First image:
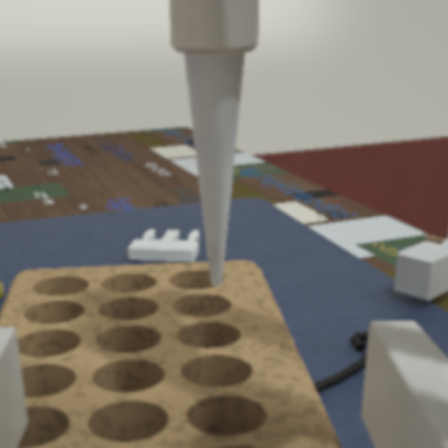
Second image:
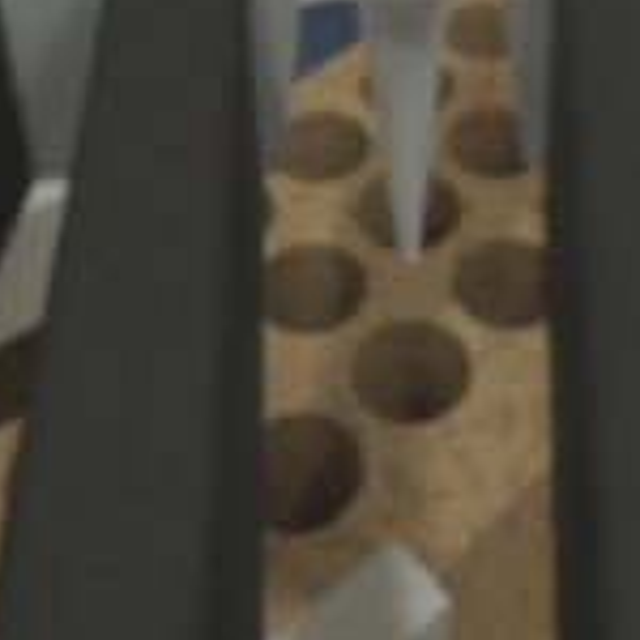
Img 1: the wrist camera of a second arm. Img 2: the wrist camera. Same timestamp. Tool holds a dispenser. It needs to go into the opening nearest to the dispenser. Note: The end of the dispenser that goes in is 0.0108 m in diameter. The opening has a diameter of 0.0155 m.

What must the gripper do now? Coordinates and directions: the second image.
It's lined up and straight, so slide it straight in.
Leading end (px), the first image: (216,283)
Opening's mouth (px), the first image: (216,370)
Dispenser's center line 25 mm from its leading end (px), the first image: (215,156)
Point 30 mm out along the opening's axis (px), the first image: (215,233)
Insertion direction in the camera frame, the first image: [0.02, 0.88, 0.48]
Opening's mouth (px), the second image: (410,369)
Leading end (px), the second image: (408,256)
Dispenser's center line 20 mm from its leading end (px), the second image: (405,127)
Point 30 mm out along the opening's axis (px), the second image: (406,190)
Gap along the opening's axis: 20 mm
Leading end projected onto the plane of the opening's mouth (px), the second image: (410,370)
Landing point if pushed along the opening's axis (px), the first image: (217,370)

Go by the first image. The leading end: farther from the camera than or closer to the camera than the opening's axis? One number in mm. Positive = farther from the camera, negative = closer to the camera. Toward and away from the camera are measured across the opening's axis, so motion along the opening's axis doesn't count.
0
